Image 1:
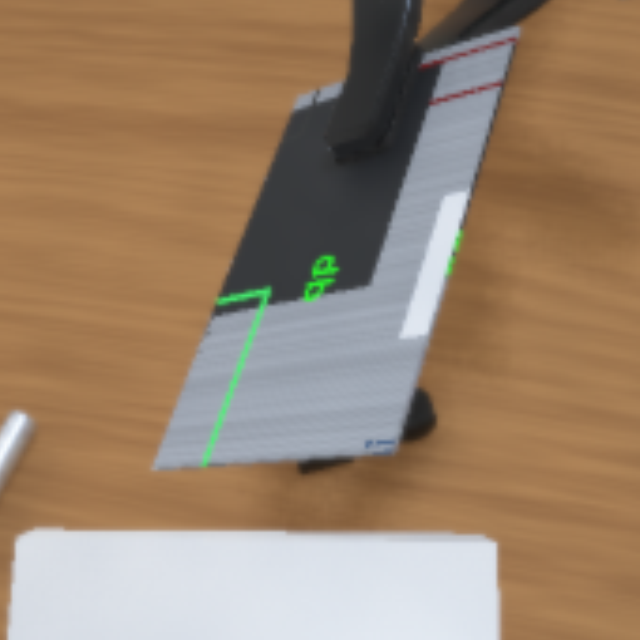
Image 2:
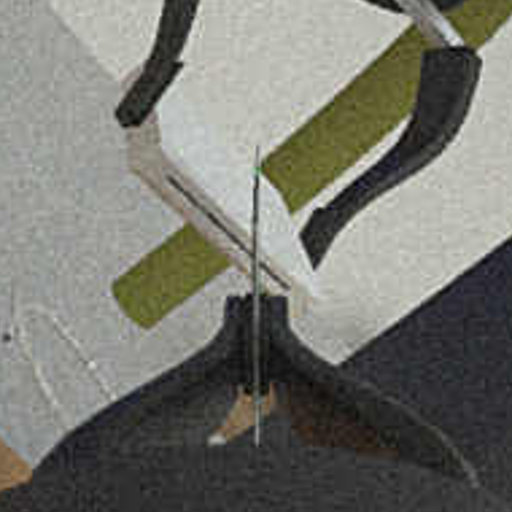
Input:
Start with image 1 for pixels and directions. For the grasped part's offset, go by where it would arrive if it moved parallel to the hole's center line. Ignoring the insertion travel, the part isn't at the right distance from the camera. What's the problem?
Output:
It's too close to the camera.
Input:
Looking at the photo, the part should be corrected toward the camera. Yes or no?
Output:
No
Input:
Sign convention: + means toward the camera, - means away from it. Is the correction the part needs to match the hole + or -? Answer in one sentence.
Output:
The correction is -.
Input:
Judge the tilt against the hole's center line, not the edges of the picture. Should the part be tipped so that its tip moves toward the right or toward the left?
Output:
Its tip should move toward the right.
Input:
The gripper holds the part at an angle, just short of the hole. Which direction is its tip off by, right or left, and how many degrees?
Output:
Left, 17 degrees
